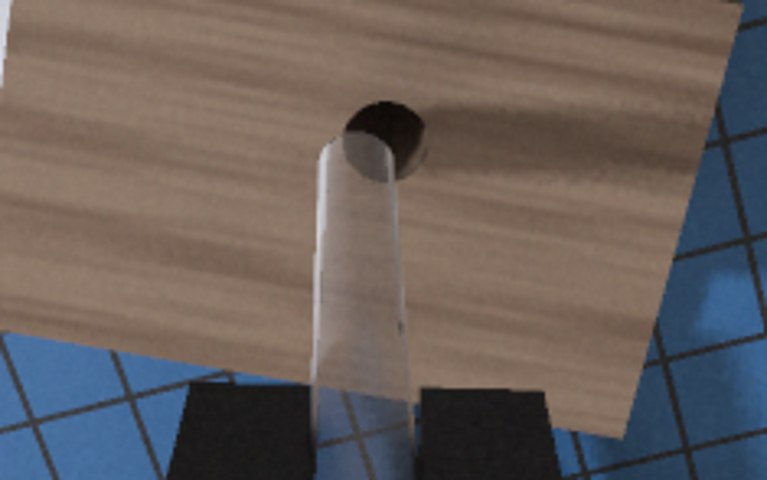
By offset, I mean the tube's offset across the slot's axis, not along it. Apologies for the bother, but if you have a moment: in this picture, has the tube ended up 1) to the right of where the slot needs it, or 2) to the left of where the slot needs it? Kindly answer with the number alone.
2

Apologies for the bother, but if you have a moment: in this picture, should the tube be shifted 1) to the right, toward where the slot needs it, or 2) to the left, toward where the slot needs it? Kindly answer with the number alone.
1

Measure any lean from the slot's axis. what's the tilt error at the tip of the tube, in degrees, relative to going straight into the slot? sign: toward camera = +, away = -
+3°

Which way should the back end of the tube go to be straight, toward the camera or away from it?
Toward the camera, by 3°.
